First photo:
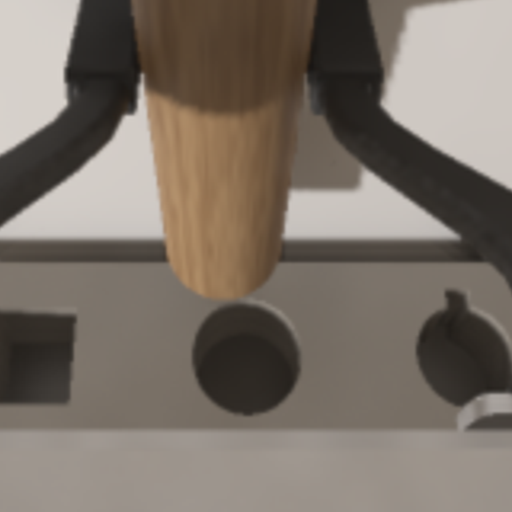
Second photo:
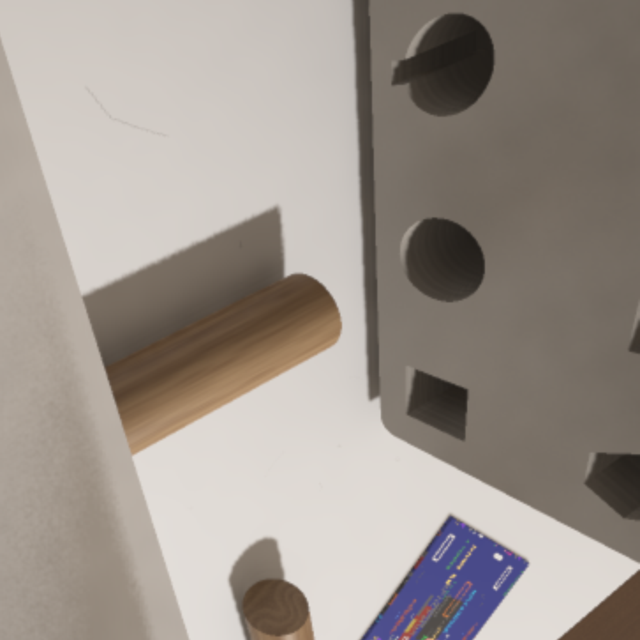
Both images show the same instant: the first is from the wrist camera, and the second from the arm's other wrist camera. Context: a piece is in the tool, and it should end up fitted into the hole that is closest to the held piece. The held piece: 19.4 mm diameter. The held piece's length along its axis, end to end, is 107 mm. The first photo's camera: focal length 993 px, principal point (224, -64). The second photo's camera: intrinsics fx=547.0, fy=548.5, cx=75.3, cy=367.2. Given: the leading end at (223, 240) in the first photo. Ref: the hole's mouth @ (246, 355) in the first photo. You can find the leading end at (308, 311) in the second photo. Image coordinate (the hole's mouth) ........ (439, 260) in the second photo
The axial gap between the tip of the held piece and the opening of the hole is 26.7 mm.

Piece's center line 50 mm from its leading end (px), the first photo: (223, 104)
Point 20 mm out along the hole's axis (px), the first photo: (249, 325)
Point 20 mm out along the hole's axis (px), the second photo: (372, 296)
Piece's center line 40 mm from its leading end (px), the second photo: (166, 385)
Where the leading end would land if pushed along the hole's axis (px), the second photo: (392, 267)
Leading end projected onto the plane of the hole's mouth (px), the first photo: (223, 288)
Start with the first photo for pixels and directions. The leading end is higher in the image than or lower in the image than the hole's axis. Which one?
Higher
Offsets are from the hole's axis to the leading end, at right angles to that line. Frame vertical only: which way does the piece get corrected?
Toward the bottom
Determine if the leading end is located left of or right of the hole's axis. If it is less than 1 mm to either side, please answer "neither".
Left
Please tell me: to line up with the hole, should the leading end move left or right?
Right
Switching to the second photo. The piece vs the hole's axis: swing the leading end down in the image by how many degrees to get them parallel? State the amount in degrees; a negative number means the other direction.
0
